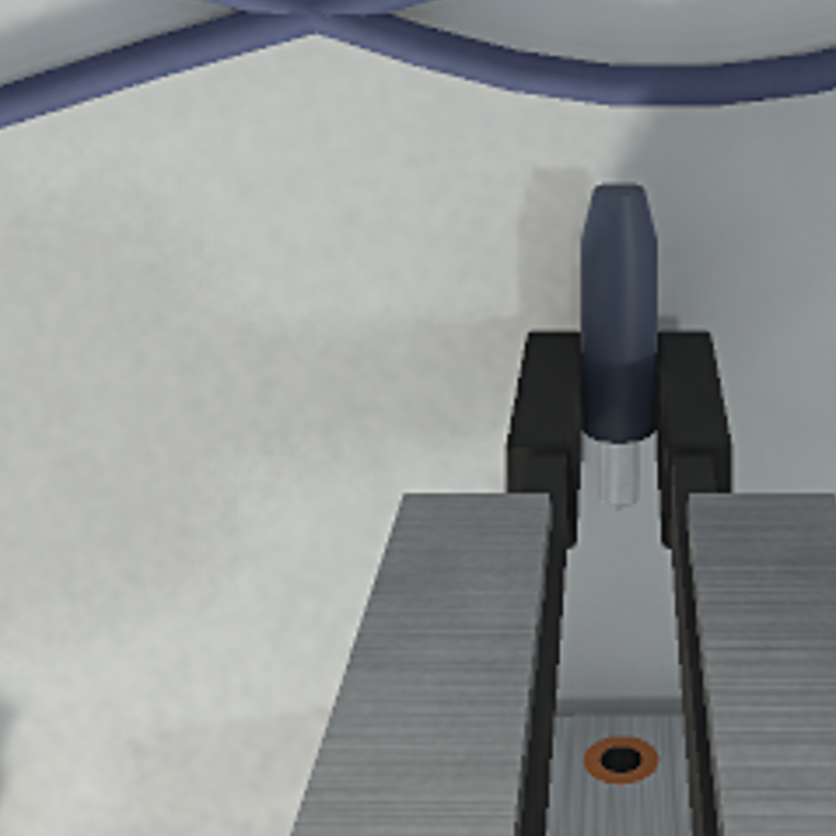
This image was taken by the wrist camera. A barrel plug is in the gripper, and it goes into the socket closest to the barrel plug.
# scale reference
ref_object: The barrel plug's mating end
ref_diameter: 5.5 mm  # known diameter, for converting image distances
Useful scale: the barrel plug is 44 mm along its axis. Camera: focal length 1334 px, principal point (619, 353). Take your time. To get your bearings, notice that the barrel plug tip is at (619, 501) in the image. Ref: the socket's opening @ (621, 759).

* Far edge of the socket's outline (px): (620, 746)
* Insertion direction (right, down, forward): [0.02, 0.93, 0.36]
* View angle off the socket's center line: 52°
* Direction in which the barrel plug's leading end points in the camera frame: [0.00, 0.93, 0.36]
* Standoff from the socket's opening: 40.6 mm
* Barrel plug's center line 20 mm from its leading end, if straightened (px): (616, 365)
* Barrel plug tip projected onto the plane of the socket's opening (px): (624, 747)
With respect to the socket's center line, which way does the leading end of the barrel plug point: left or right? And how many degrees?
1° left
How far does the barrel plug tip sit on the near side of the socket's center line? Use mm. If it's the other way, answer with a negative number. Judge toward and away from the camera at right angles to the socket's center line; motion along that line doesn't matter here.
-2.8
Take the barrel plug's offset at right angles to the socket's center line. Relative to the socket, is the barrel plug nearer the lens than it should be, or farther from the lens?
Farther
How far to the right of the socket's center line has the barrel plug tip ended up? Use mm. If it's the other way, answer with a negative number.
+0.5
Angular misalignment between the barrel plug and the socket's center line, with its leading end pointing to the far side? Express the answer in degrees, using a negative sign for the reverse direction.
0
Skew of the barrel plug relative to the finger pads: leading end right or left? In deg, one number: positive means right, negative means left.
0
